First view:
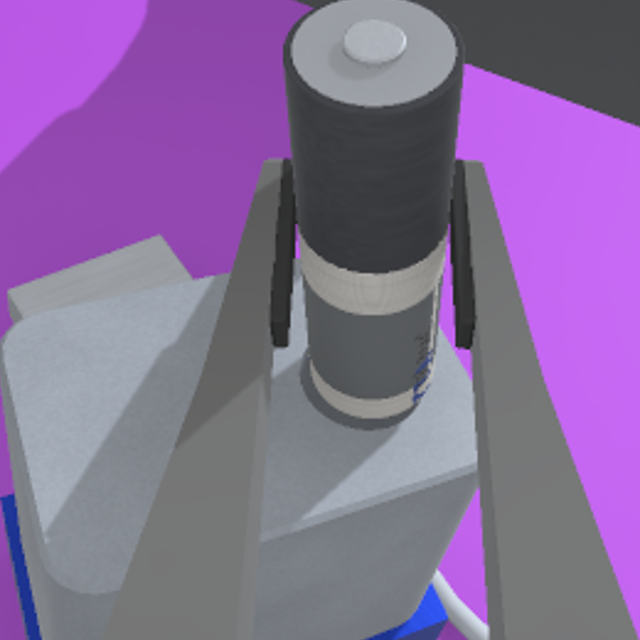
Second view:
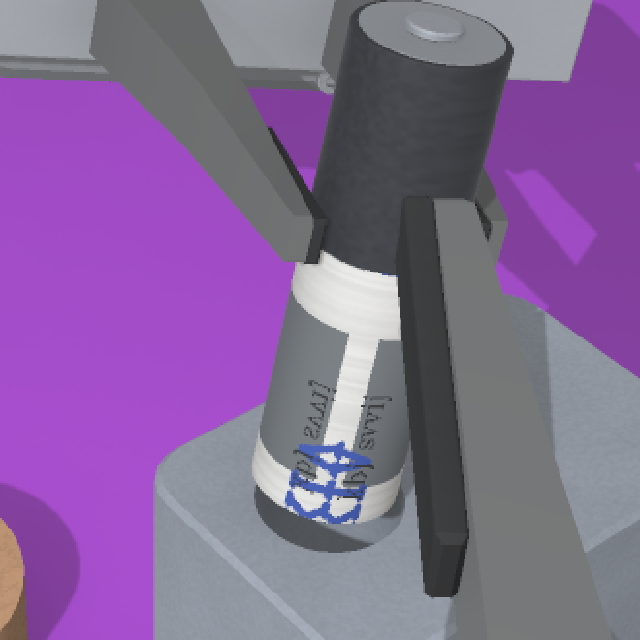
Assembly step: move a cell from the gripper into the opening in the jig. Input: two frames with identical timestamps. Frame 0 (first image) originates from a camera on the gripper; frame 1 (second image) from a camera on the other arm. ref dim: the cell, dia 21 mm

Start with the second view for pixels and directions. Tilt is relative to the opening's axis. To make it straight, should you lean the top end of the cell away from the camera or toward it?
toward
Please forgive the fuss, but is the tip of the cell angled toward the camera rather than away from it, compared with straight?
Yes
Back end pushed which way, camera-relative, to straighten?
Toward the camera.
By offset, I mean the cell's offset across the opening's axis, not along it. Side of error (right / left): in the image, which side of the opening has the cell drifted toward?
Left
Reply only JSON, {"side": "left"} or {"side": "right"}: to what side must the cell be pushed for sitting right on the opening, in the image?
{"side": "right"}
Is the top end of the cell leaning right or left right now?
Right
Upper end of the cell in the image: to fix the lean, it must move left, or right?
left
